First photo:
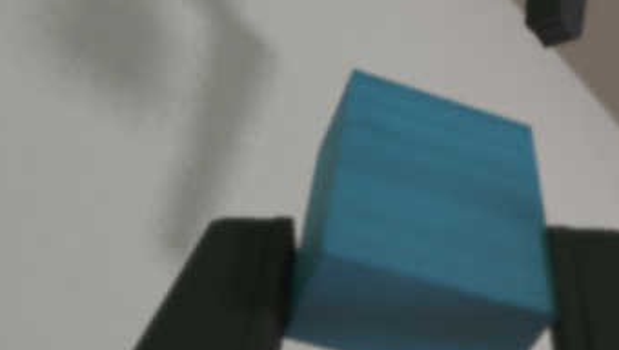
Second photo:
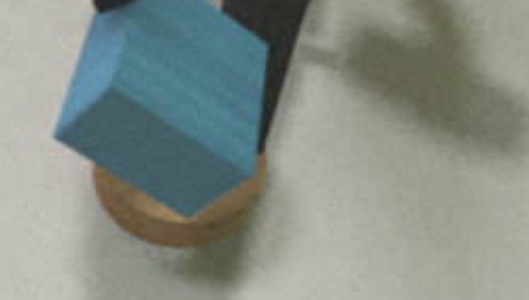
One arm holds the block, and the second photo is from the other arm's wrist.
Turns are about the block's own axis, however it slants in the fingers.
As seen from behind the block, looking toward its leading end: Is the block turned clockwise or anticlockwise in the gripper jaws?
Clockwise
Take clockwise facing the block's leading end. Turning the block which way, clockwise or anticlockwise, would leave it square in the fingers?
Clockwise
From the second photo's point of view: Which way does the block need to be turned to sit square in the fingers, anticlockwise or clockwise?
Clockwise
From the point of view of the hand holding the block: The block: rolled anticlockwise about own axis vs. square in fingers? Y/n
No
